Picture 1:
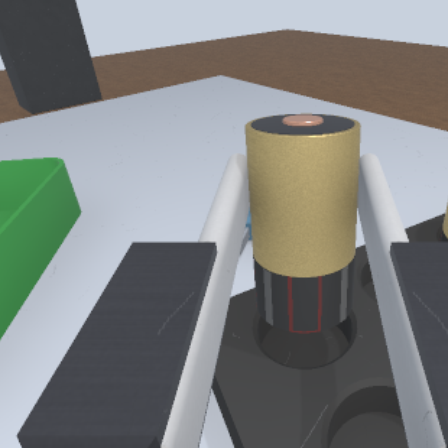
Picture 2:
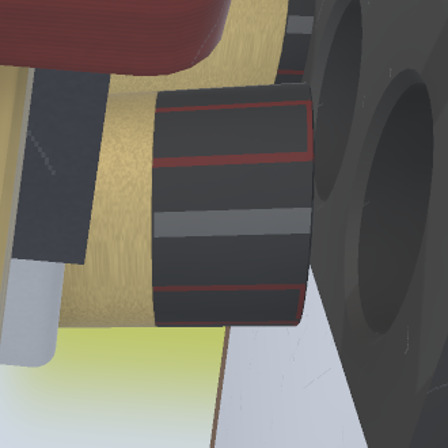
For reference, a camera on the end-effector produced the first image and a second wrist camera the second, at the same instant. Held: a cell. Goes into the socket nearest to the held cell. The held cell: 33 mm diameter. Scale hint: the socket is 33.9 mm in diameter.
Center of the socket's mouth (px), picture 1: [304, 322]
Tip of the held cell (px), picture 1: [304, 299]
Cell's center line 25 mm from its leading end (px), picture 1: [303, 234]
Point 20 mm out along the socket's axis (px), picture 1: [304, 280]
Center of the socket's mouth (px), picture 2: [382, 211]
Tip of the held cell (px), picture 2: [303, 207]
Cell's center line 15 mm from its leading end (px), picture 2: [193, 211]
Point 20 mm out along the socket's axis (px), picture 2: [236, 203]
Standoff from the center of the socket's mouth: 10.8 mm
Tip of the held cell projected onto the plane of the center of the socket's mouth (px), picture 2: [382, 212]
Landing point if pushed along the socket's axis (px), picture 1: [304, 321]

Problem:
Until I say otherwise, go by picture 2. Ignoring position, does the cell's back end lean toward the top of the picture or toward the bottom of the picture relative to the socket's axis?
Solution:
Down

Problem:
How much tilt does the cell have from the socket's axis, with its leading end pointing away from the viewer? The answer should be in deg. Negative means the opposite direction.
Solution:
-7

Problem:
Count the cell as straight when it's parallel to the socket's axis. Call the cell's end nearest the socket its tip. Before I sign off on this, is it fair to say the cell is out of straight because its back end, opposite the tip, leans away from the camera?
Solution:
Yes

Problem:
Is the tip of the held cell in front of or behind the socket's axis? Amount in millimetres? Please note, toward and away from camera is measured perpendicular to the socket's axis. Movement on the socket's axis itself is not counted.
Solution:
0.1 mm behind
